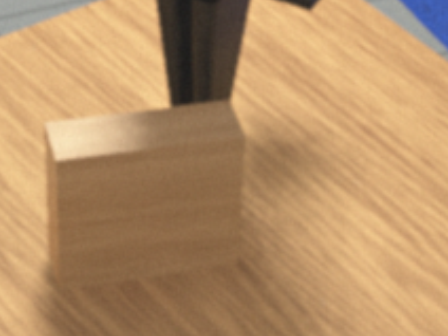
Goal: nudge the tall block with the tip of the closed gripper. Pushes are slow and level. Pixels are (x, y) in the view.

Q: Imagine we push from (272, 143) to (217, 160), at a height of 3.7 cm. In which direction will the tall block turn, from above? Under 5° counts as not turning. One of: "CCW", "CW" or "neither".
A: neither
